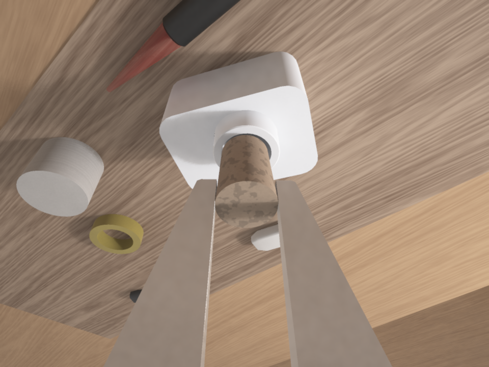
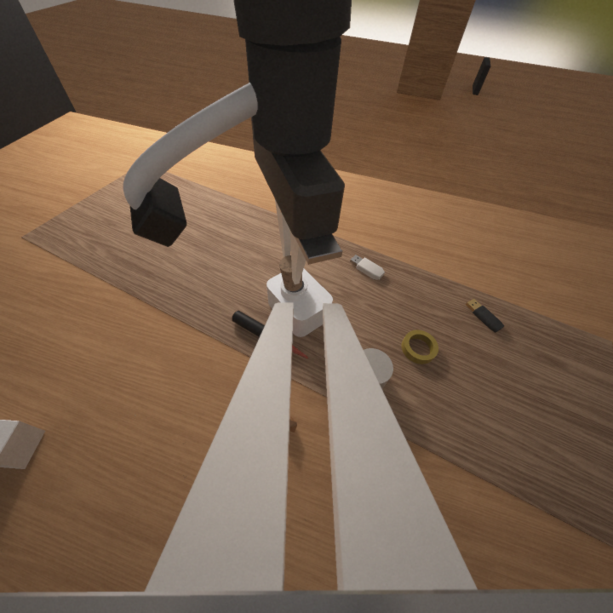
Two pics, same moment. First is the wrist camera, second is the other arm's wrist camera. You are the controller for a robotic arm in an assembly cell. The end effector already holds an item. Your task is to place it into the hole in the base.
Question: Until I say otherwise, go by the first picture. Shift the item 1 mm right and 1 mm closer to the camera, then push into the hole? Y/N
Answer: No. That move goes the wrong way. Tilt the item's back end 6 degrees farther from the camera, pivoting on its tip. Shift the item 1 mm right and 1 mm farther from the camera. Then guide it straight in.
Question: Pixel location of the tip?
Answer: (244, 155)
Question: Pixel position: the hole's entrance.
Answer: (246, 154)
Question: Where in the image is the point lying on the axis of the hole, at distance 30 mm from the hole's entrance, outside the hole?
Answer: (247, 210)
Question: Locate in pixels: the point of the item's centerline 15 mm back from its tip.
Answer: (245, 178)
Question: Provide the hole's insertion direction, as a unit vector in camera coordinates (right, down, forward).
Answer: [-0.01, -0.70, 0.71]
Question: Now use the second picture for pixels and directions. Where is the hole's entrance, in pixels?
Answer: (294, 284)
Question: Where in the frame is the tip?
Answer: (293, 283)
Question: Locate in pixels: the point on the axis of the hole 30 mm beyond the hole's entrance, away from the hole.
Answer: (294, 263)
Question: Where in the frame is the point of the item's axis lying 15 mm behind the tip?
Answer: (291, 274)
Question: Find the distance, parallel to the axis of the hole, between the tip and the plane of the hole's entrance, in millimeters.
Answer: 2 mm
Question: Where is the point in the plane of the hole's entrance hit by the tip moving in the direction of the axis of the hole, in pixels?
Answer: (293, 285)
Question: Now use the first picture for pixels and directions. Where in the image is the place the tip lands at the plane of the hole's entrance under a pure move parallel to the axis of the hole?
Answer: (244, 151)
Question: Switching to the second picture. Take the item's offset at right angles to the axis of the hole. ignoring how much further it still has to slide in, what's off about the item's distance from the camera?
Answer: it's too close
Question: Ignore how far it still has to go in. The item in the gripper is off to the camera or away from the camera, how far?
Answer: To the camera, 1 mm.
